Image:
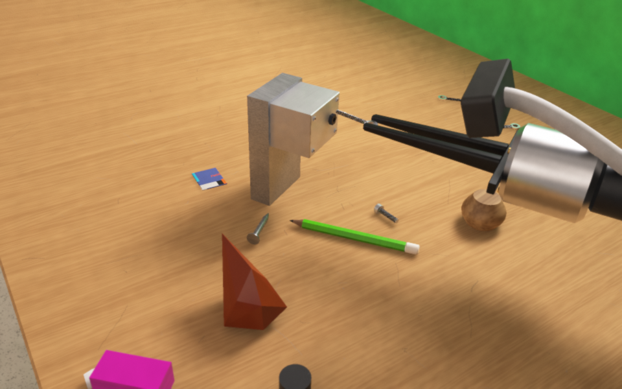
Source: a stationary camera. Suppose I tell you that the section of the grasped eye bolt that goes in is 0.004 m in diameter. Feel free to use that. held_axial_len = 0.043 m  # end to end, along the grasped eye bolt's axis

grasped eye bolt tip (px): [336, 111]
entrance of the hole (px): [334, 119]
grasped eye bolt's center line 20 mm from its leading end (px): [354, 118]
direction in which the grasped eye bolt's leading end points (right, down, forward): [-0.78, -0.38, 0.50]
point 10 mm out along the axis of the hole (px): [344, 122]

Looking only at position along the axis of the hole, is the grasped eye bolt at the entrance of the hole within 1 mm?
yes
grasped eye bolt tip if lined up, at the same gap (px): [334, 119]
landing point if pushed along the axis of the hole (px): [336, 111]

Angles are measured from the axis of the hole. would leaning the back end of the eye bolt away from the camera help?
yes

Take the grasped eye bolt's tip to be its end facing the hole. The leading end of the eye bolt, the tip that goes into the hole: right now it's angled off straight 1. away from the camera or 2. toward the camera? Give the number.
1

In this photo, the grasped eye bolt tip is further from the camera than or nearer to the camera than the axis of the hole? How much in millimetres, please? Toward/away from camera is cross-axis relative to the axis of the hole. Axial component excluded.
Hard to tell from this view: somewhere between 9 mm nearer and 2 mm further. I'd look again from closer, or from another side.
